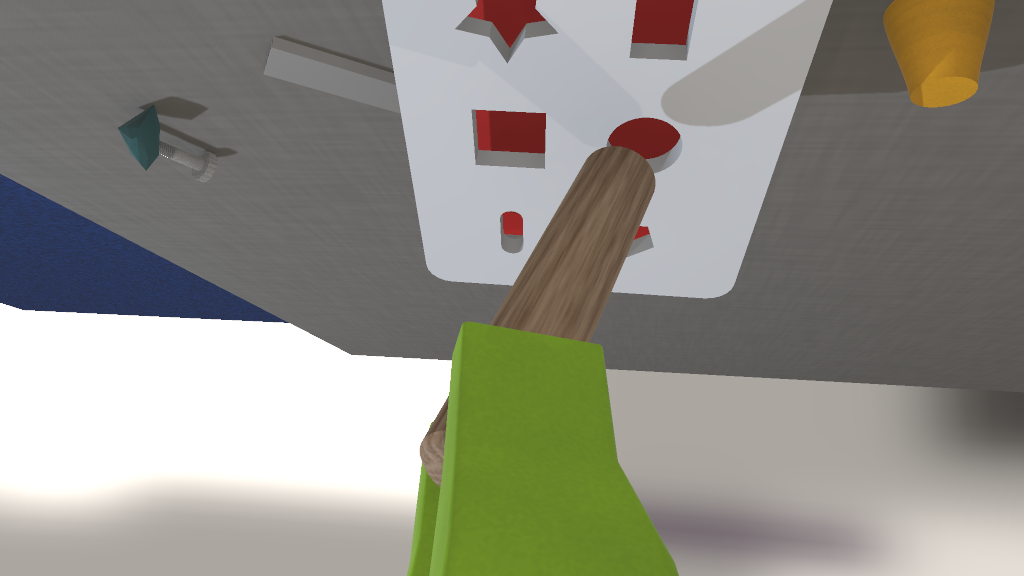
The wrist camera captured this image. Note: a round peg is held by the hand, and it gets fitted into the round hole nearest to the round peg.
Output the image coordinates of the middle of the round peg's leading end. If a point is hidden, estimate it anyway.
(619, 177)
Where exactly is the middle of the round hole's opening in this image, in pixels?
(644, 147)
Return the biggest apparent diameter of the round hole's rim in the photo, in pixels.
76
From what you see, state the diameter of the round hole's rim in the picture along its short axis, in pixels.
57
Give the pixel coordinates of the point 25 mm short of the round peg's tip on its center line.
(589, 236)
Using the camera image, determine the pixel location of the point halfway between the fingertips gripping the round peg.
(505, 401)
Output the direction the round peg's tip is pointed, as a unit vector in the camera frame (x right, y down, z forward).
[0.36, -0.61, 0.71]
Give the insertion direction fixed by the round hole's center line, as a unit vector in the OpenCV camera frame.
[0.10, -0.79, 0.61]
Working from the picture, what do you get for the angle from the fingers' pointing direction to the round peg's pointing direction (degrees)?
21
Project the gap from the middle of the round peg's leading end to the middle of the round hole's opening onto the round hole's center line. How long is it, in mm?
14.8 mm
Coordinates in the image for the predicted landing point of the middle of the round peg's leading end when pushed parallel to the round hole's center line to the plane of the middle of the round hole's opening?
(620, 136)
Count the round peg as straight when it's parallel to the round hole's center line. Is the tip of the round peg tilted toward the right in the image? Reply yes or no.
yes
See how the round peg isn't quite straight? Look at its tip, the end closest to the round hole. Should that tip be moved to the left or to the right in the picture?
Left
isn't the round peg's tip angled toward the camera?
no
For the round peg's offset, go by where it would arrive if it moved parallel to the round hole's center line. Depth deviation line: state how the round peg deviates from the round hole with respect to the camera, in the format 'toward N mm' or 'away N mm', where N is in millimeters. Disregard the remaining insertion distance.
toward 3.9 mm
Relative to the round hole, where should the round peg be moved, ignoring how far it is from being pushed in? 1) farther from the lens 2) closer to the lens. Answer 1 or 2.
1
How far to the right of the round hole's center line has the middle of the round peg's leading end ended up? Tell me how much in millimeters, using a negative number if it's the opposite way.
-6.0
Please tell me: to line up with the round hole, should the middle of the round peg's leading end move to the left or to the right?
right
